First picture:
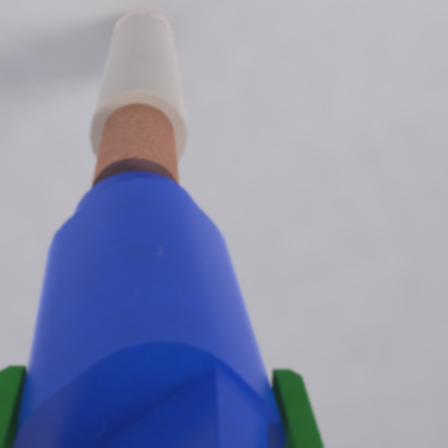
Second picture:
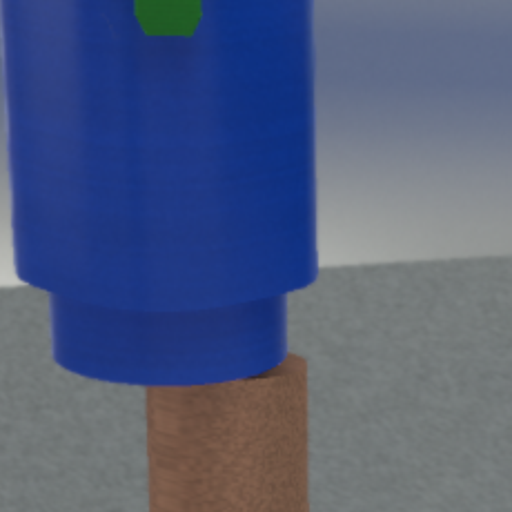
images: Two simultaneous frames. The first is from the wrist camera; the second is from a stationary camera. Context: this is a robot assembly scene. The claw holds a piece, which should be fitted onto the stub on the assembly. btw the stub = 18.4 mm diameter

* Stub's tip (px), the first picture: (135, 199)
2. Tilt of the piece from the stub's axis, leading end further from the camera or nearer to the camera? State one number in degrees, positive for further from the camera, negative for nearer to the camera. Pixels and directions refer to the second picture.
+4
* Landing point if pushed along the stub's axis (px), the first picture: (136, 226)
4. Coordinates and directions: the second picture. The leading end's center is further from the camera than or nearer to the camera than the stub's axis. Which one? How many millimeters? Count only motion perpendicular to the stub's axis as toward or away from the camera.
0.1 mm nearer
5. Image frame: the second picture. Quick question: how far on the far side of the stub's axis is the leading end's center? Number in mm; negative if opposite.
-0.1
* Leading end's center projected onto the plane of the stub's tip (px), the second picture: (170, 362)
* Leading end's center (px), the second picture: (170, 354)
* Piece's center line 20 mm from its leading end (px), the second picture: (164, 180)
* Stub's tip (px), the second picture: (226, 362)
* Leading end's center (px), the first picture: (136, 229)
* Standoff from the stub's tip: 1.0 mm
